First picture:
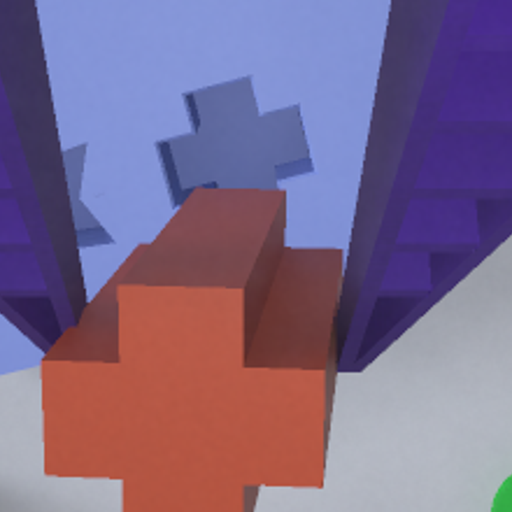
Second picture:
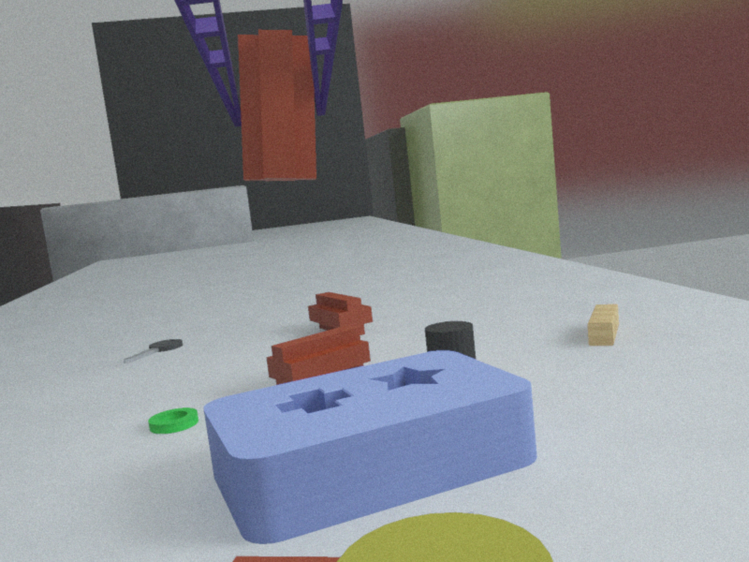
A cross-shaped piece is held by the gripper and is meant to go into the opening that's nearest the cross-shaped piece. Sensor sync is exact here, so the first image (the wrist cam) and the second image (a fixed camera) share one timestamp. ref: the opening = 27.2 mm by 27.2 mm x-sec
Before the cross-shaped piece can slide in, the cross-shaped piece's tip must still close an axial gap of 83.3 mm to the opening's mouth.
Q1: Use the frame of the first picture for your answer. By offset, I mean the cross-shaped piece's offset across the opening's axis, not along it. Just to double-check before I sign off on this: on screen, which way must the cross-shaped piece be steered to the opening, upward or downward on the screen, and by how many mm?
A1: Upward, 7 mm
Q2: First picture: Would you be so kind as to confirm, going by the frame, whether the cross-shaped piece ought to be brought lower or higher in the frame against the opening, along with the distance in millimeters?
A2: Higher, 7 mm
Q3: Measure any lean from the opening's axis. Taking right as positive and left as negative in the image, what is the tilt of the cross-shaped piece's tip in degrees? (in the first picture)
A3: 6°
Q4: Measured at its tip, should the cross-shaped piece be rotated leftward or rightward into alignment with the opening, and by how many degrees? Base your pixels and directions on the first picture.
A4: Leftward, 6°
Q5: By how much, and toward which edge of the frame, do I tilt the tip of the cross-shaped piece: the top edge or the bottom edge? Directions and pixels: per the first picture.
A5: 2° toward the bottom edge
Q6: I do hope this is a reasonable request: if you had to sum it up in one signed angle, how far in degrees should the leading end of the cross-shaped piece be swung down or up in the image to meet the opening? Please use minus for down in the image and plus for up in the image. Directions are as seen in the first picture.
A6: -2°
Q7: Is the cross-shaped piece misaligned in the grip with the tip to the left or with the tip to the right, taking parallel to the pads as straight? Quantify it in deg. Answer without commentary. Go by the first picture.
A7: 7 deg right
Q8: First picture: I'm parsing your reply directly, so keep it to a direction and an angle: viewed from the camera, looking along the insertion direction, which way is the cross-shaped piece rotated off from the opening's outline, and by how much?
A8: clockwise 15°
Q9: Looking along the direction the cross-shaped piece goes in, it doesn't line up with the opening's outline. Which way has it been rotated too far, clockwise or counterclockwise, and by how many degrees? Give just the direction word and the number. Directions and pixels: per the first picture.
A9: clockwise 15
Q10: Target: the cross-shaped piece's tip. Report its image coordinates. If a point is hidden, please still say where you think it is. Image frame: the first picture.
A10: (240, 289)
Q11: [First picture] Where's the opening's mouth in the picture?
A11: (236, 157)
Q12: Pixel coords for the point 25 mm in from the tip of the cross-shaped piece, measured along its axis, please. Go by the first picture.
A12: (216, 345)
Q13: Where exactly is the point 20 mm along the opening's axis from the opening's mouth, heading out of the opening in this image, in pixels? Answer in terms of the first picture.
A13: (235, 172)
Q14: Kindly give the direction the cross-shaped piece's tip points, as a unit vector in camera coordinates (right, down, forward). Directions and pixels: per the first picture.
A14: [0.11, -0.25, 0.96]
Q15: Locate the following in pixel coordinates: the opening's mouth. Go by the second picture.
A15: (313, 399)
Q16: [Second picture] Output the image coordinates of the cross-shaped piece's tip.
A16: (280, 179)
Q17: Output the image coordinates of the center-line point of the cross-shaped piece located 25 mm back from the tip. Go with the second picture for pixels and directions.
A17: (278, 110)
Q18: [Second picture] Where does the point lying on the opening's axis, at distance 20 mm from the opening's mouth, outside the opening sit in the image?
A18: (306, 348)
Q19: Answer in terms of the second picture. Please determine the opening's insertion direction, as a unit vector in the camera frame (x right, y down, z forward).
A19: [0.11, 0.98, 0.15]
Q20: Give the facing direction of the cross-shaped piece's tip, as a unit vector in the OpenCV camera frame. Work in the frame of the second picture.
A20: [0.02, 0.99, 0.11]
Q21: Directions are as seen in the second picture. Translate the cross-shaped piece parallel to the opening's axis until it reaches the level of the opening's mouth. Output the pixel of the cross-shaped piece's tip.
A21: (308, 395)
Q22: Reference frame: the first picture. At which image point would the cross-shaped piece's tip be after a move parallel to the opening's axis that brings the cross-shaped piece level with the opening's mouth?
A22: (244, 192)
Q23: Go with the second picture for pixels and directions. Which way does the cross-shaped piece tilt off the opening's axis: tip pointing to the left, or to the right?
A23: left
